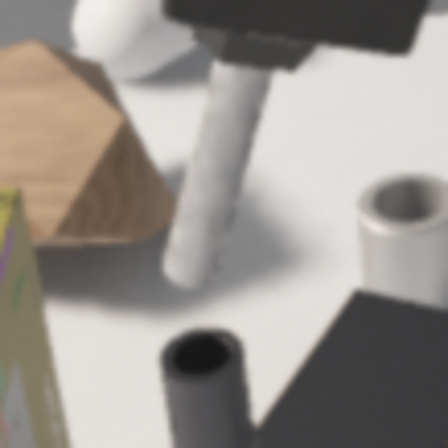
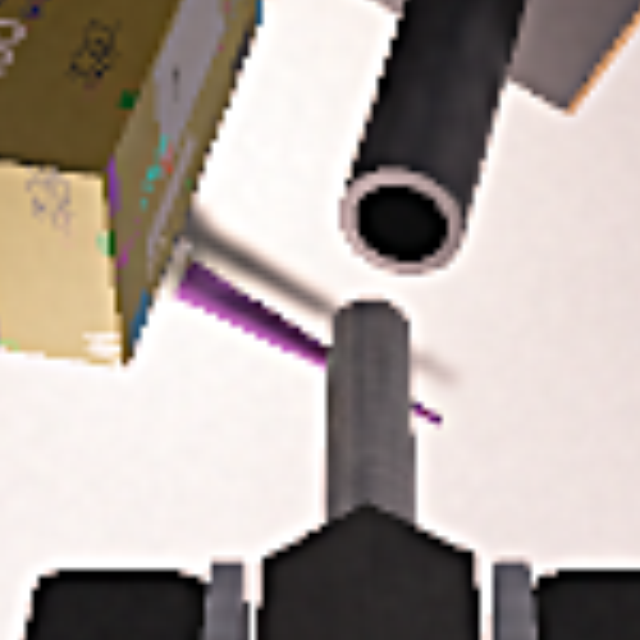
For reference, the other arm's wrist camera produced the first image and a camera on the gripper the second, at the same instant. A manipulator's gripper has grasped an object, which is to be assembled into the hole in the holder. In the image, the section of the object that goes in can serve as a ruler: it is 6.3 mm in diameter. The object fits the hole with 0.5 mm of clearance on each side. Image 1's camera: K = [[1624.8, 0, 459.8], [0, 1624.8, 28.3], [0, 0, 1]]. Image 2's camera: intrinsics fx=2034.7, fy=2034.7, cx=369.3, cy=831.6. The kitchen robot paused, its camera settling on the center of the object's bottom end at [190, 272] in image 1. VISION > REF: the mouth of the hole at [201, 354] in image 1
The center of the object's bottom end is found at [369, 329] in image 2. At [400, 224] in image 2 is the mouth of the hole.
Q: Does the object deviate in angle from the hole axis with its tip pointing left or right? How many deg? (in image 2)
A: 7 degrees left
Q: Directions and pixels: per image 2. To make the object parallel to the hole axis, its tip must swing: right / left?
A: right
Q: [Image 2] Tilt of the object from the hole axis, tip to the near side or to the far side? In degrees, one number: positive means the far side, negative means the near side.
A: +19
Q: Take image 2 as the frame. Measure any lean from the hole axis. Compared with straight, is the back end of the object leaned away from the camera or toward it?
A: Toward the camera
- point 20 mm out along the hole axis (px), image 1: [183, 218]
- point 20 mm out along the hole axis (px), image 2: [349, 399]
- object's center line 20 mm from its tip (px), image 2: [369, 459]
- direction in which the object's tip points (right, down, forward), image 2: [0.00, -0.64, 0.77]
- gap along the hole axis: 12.3 mm
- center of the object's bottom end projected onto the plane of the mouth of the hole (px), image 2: [400, 224]
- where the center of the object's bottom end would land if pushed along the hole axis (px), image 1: [201, 354]
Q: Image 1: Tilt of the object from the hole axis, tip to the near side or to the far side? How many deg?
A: 14 degrees to the far side
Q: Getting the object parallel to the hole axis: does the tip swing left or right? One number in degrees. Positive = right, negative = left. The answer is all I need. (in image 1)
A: +15
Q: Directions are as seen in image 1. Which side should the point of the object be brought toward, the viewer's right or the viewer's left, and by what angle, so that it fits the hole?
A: The viewer's right, 15°
